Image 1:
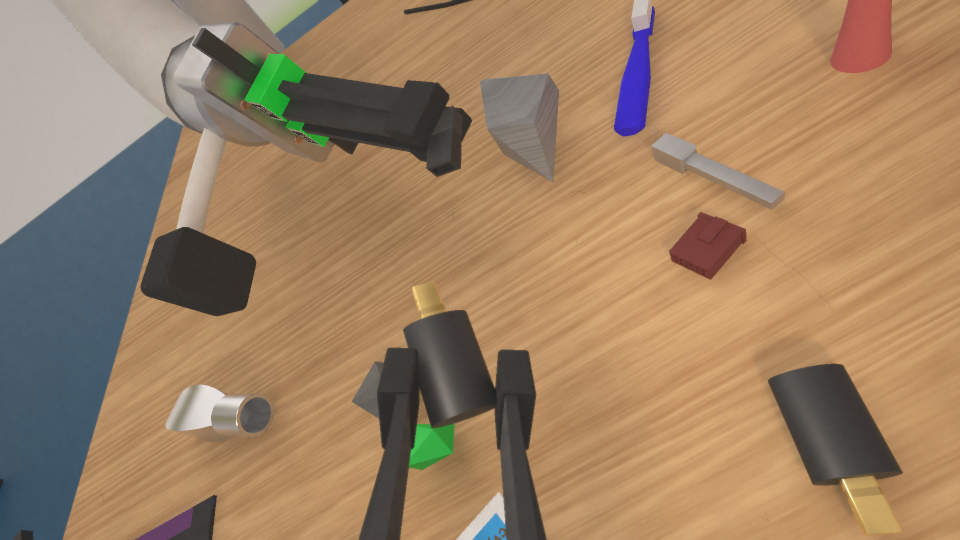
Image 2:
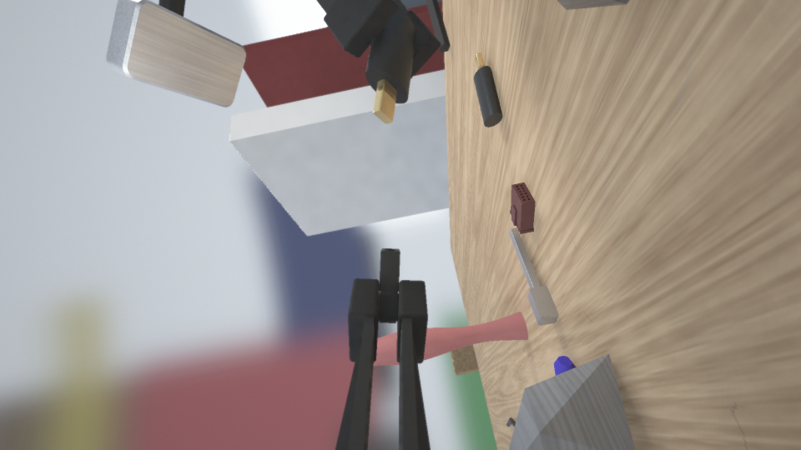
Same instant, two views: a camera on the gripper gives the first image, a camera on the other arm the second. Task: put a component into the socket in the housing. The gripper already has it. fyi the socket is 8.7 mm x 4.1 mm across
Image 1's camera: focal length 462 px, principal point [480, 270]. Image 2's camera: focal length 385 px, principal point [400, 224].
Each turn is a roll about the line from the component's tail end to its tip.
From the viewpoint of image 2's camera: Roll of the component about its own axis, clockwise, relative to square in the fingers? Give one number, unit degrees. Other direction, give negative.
-3.5
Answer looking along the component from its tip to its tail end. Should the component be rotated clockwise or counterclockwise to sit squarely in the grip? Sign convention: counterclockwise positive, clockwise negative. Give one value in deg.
-3.5
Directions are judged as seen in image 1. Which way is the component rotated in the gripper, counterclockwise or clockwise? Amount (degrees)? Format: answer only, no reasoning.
clockwise, 3.5 degrees
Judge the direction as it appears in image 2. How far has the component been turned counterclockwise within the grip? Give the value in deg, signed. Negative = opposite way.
+3.5
